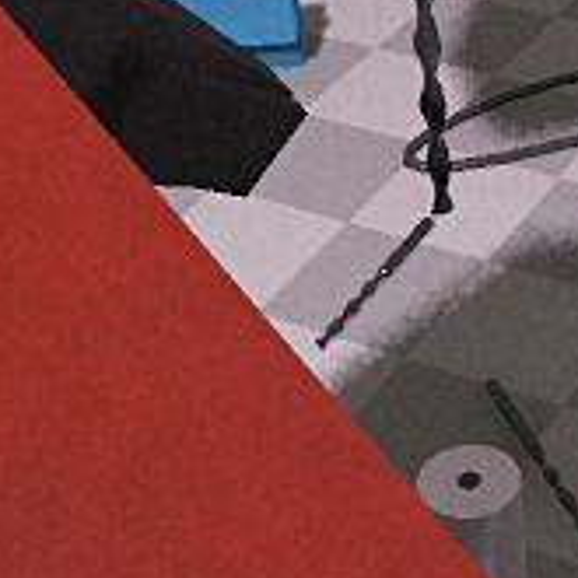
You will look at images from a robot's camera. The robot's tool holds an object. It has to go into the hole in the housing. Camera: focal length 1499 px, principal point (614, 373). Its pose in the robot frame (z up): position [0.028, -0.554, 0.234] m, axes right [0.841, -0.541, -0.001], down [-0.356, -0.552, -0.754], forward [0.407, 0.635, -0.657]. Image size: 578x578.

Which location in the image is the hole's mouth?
(468, 480)
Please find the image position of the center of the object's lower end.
(442, 211)
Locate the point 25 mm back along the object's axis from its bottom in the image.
(426, 36)
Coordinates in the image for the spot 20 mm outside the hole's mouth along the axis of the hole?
(459, 381)
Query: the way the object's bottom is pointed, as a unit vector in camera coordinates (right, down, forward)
[0.00, 0.75, 0.66]
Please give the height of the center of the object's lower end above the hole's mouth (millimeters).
49.9 mm
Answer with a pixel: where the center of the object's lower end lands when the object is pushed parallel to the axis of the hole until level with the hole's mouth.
(467, 484)
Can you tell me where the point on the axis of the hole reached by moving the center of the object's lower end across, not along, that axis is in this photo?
(443, 207)
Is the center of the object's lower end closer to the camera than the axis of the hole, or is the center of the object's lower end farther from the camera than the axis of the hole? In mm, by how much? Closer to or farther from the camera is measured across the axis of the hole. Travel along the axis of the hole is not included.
Closer, 0.8 mm
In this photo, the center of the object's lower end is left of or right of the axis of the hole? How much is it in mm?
Left, 0.2 mm
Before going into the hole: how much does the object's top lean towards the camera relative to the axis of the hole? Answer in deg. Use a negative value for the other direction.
0
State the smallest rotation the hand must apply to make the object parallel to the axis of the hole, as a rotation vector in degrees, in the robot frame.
[0, 0, 0]
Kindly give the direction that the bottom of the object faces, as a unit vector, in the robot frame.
[0.00, 0.00, -1.00]
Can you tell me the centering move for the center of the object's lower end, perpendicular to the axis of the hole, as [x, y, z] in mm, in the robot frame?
[0.5, 0.6, 0.0]
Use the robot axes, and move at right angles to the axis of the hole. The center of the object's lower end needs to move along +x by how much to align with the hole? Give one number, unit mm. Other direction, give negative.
0.5
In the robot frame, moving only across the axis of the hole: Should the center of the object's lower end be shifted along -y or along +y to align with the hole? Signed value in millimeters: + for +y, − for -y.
0.6
